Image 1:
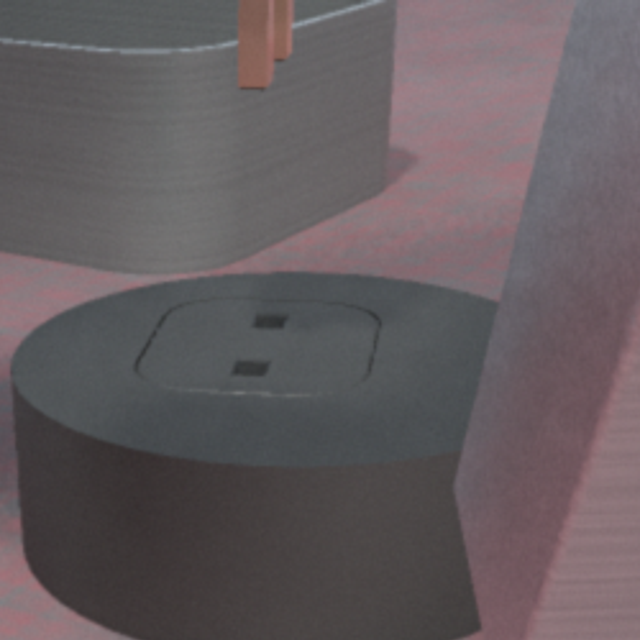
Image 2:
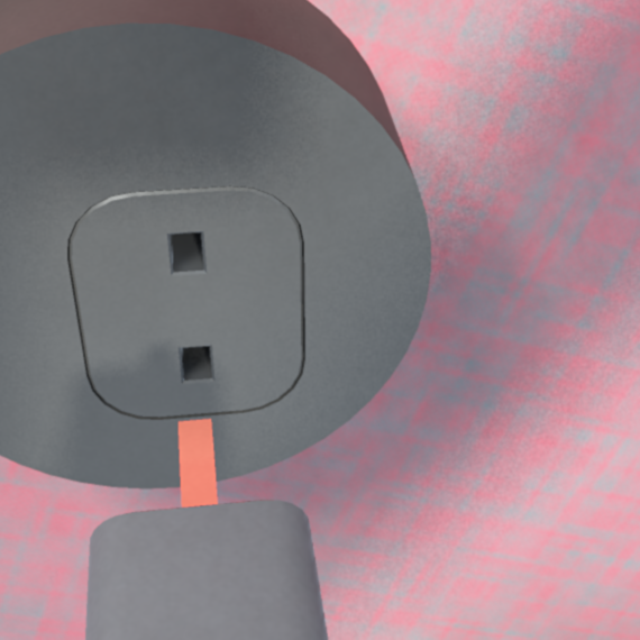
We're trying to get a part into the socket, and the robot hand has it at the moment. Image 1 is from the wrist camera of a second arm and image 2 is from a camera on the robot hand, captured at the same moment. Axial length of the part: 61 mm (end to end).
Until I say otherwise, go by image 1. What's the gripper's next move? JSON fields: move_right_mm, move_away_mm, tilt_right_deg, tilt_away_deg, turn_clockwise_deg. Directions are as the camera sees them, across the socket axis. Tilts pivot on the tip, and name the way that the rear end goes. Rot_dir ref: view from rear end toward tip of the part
{"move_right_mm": 0.0, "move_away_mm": -0.1, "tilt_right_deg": 0, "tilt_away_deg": 0, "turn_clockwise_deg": 0}
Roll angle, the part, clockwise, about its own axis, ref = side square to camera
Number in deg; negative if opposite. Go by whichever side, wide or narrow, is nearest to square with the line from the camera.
7
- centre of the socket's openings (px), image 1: (261, 343)
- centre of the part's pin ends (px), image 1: (266, 71)
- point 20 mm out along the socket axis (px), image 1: (263, 215)
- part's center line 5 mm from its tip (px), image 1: (266, 34)
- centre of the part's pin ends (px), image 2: (201, 498)
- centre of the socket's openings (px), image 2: (192, 311)
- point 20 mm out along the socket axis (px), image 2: (196, 393)
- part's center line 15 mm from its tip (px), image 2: (207, 589)
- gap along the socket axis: 40.7 mm
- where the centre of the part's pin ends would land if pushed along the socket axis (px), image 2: (192, 312)
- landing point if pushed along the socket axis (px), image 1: (261, 342)
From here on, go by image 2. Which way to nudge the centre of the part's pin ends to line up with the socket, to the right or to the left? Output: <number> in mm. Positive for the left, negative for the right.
0.0
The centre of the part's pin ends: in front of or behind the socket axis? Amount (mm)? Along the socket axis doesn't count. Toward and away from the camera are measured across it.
0.1 mm behind
